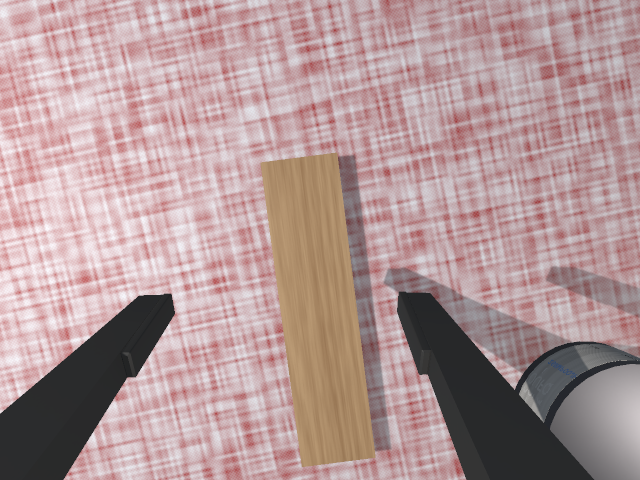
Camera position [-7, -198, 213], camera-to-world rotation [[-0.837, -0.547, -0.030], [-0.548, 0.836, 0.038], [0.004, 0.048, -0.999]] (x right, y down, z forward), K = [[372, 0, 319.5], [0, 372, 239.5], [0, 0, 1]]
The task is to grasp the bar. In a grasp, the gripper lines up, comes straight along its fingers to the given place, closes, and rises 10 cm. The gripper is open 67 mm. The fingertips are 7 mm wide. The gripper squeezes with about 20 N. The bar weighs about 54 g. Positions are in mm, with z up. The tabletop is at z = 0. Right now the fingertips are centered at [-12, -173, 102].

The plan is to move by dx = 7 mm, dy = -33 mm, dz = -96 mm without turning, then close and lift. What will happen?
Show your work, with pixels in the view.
Open fingertips: [262, 210] and [383, 209]
Their height above the table: 6 mm
Way in: clear.
The fingers overlap it by 9 mm from their tips.
Width at the pads: 41 mm
Once gripped, the pads press on it head-on.
Weight: about 54 g
Center of mass: [319, 310]
The pads can hold that.
Answer: It's held firmly, and lifts cleanly.

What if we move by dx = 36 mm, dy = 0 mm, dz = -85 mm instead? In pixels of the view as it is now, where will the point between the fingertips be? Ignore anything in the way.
[242, 230]

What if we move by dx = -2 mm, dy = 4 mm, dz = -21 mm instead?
[290, 302]

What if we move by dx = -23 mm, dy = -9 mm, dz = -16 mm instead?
[361, 306]

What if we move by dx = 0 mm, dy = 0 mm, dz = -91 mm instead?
[300, 266]

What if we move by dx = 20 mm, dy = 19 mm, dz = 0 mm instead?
[197, 318]

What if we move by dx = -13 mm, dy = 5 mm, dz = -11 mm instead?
[312, 329]

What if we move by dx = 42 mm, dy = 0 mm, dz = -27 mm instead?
[197, 225]

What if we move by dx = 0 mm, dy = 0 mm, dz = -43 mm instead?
[294, 279]
